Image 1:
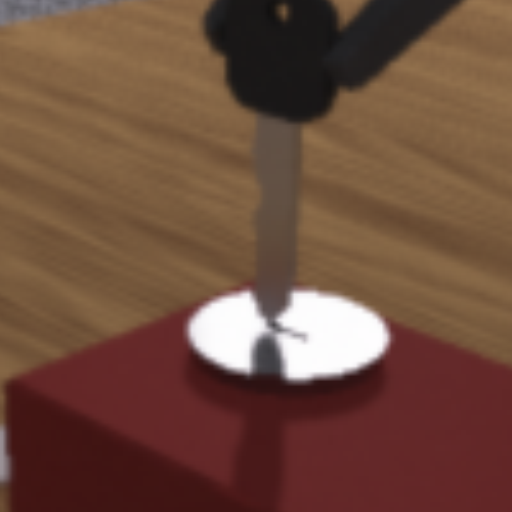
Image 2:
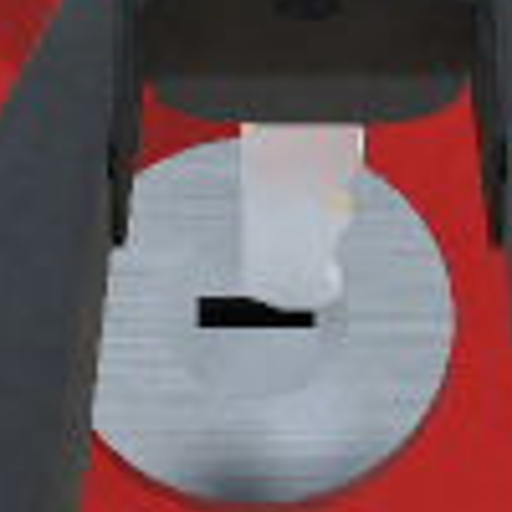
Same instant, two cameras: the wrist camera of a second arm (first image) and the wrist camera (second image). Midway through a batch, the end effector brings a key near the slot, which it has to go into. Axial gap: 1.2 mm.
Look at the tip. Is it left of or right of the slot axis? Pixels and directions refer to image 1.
left

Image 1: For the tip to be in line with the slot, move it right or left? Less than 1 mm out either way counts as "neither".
right

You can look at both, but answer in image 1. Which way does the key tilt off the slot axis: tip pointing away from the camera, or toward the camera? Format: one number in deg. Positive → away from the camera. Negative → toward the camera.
-2

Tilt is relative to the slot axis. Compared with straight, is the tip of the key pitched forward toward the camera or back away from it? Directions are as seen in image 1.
The tip is pitched forward toward the camera.

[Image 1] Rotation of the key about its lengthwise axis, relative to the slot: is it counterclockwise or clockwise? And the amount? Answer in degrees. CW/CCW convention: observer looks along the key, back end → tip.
0 degrees

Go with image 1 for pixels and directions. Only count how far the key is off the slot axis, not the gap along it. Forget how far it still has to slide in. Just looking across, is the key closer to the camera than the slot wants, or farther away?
farther away

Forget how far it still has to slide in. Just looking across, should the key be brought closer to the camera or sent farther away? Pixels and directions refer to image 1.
closer
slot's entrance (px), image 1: x=287, y=331
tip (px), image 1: x=268, y=319
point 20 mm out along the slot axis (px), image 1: x=292, y=214
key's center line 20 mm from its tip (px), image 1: x=274, y=200
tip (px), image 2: x=299, y=297
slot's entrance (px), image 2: x=255, y=313
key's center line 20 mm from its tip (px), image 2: x=302, y=190
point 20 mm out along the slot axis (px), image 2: x=250, y=201
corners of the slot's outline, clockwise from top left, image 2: x=197, y=297, x=314, y=297, x=314, y=328, x=196, y=329
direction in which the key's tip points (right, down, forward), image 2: [-0.01, 0.49, 0.87]
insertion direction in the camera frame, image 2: [0.00, 0.51, 0.86]
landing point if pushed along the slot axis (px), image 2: x=299, y=303
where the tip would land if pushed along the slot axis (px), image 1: x=268, y=326
